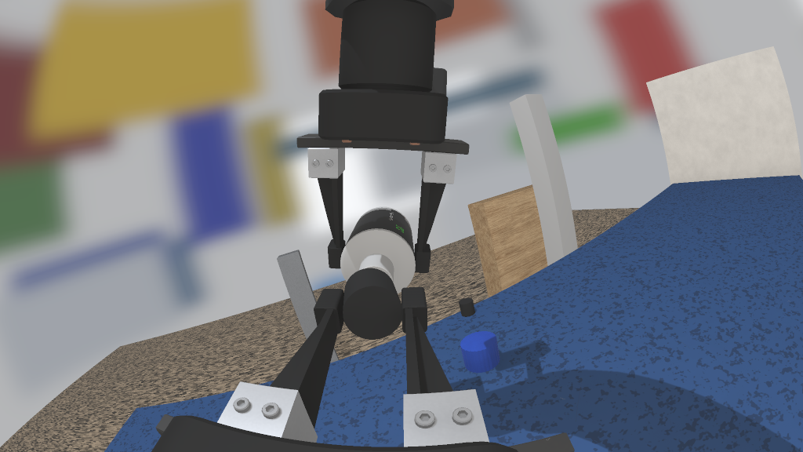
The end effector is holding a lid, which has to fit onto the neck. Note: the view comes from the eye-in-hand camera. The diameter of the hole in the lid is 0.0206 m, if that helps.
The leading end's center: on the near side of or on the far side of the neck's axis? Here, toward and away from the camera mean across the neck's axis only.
near side
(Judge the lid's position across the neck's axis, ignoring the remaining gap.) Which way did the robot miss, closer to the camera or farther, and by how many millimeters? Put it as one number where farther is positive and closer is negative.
-7 mm
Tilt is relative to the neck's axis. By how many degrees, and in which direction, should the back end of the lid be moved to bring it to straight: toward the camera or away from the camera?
10°, away from the camera
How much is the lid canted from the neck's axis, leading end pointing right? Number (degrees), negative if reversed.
-7
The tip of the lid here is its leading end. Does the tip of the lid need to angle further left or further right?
Further right
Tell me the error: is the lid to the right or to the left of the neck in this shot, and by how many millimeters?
To the left, 2 millimeters
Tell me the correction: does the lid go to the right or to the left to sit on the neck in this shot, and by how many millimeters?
To the right, 2 millimeters
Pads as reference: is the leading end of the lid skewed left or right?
left
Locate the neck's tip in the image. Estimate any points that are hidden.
(374, 282)
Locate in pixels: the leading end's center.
(369, 291)
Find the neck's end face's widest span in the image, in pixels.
36 px
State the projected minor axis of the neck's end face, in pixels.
31 px
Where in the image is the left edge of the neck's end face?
(357, 279)
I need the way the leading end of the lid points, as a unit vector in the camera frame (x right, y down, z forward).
[-0.16, -0.15, 0.98]
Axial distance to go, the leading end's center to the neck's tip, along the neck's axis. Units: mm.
23 mm
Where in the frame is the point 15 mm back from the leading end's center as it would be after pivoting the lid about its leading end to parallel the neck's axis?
(366, 309)
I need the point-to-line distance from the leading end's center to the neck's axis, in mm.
7 mm
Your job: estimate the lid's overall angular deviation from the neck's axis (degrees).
12°
